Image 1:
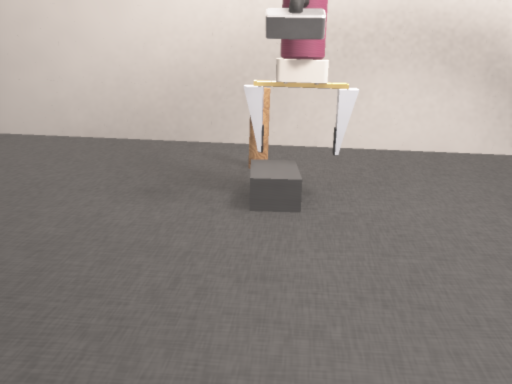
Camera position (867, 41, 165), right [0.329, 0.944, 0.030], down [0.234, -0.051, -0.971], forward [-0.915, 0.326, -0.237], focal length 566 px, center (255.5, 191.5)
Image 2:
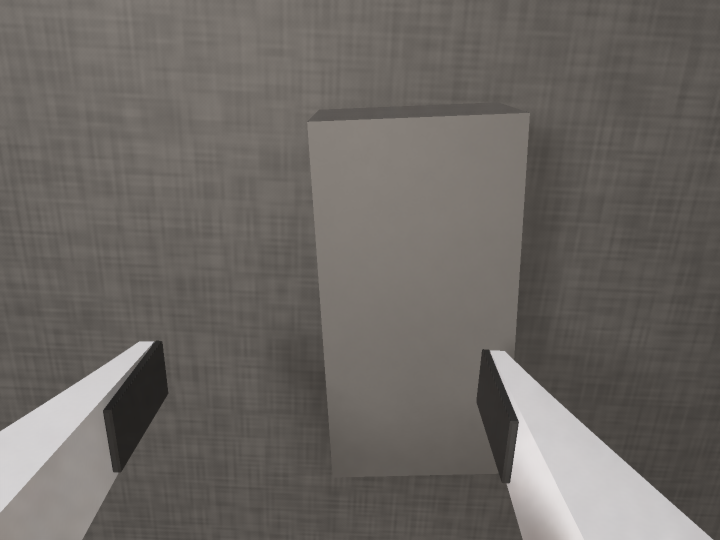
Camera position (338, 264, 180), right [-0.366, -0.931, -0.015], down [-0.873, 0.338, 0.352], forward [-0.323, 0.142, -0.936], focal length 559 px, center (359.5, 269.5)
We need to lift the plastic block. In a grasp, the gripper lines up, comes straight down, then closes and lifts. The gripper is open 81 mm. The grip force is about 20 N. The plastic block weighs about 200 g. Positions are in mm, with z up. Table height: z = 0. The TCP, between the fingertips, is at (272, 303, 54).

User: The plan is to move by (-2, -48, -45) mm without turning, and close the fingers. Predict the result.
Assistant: A finger hits the plastic block on the way in.
